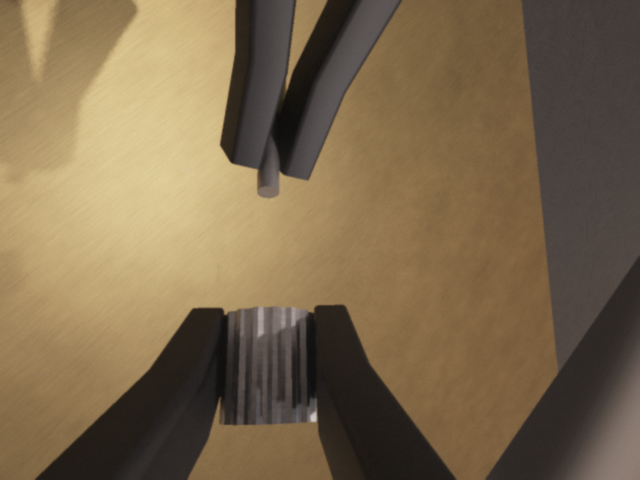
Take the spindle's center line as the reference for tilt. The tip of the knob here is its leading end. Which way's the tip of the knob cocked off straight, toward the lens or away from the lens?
Toward

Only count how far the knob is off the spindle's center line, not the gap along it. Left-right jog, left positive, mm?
0.7 mm

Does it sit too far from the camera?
Yes.

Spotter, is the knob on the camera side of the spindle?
No

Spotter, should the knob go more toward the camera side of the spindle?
Yes
